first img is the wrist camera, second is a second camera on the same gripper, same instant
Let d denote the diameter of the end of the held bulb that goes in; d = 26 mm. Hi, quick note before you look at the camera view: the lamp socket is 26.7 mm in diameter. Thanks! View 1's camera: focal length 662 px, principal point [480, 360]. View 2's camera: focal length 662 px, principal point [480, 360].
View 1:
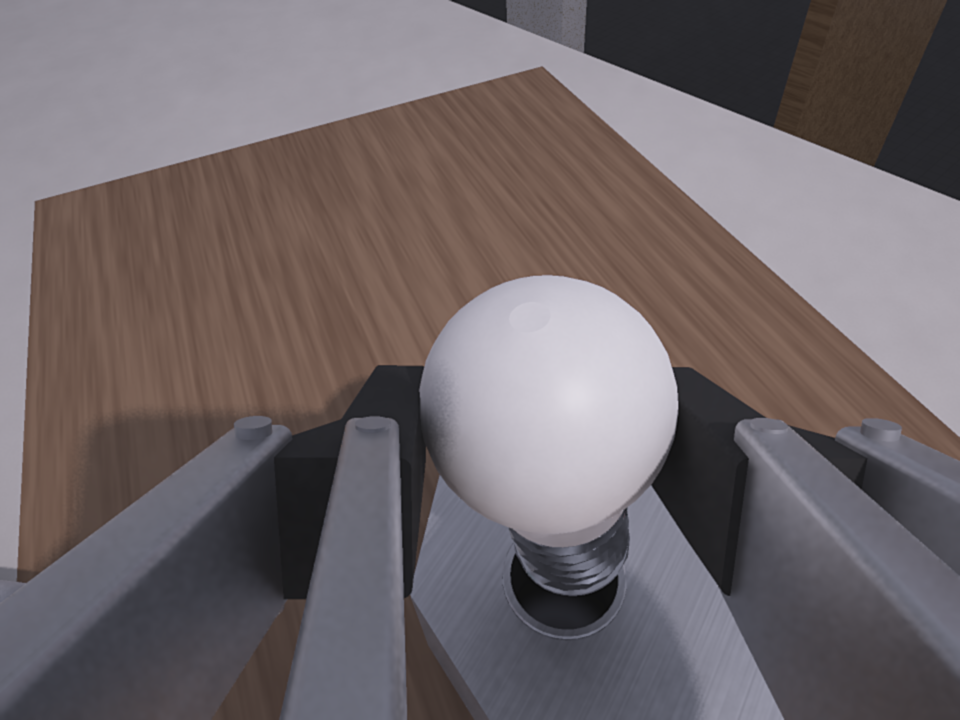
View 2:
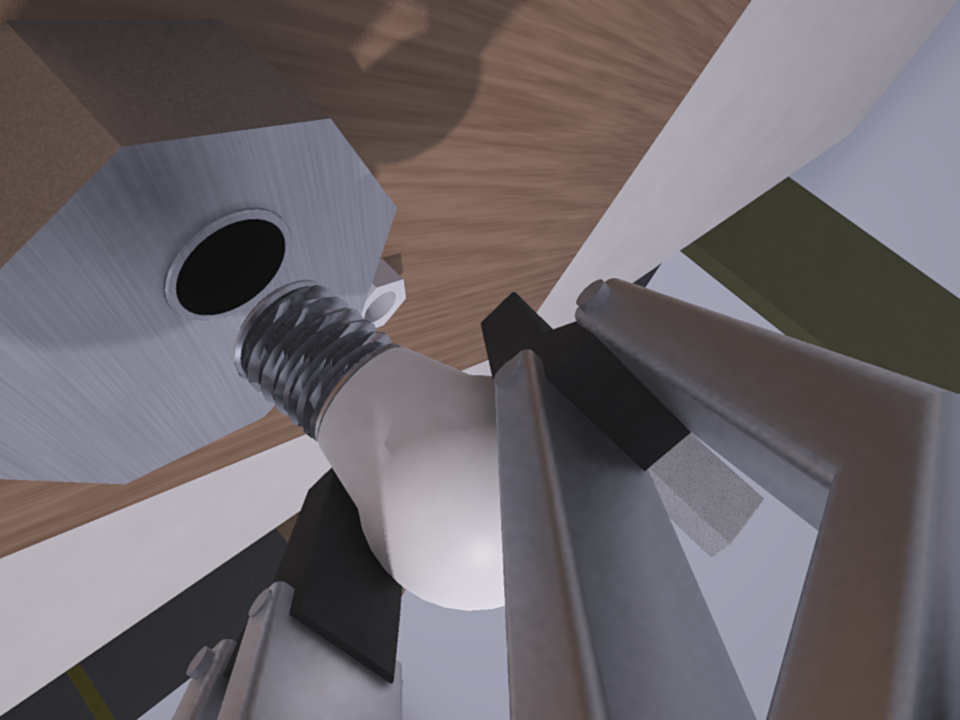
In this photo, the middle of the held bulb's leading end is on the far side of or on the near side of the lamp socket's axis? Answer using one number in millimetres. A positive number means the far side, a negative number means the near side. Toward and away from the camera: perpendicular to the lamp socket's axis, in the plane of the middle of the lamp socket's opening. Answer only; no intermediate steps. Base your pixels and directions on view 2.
0.1

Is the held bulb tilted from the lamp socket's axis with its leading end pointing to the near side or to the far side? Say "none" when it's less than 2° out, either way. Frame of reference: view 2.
far side

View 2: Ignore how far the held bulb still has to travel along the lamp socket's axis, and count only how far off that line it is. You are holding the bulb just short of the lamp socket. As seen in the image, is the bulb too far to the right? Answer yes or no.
No

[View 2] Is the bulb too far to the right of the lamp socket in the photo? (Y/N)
N

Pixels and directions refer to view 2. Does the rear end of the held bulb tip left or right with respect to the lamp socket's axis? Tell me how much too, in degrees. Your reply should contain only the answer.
6.5° right

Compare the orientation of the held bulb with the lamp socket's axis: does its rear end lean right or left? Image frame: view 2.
right

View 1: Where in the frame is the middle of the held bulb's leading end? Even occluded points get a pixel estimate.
[571, 542]

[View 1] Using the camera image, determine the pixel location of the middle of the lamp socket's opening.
[563, 574]

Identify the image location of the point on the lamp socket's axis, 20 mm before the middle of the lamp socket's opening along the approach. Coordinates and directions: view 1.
[566, 538]

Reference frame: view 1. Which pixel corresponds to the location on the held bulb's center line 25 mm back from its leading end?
[561, 487]

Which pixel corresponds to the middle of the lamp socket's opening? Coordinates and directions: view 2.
[233, 269]

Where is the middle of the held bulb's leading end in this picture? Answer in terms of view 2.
[281, 328]

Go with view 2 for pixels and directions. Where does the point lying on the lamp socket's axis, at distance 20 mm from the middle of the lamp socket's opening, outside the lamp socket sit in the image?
[288, 328]

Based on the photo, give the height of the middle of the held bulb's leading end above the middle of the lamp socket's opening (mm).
18.7

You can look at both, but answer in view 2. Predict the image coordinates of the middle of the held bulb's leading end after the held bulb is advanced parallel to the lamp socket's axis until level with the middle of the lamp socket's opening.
[229, 272]

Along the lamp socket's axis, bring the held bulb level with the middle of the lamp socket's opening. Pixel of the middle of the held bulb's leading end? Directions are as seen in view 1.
[568, 575]

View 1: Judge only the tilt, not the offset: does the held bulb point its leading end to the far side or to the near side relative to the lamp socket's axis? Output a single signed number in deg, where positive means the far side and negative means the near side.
1.7
